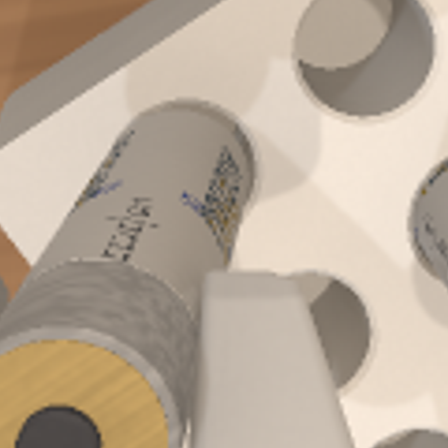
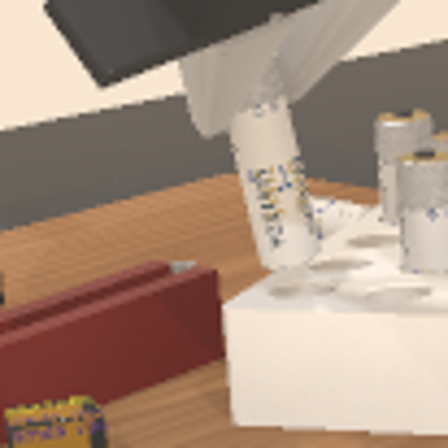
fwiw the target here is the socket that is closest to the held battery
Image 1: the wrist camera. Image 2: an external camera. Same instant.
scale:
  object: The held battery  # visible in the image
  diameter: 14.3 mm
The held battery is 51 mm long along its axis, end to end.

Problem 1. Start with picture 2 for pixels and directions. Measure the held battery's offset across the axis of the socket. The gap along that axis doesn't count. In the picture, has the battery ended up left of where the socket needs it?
Yes
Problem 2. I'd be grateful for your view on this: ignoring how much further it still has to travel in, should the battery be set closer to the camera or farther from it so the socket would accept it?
closer
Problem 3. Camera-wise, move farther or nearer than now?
Nearer
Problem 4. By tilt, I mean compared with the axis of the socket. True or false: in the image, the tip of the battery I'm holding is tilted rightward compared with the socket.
True
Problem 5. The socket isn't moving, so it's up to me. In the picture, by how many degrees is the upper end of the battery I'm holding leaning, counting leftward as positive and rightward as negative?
8°
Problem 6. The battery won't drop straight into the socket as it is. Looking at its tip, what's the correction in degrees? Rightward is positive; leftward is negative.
-8°
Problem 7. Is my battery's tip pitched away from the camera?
Yes.
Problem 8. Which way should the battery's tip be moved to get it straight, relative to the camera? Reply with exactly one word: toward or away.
toward
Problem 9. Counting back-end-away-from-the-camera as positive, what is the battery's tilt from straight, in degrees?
-6 degrees
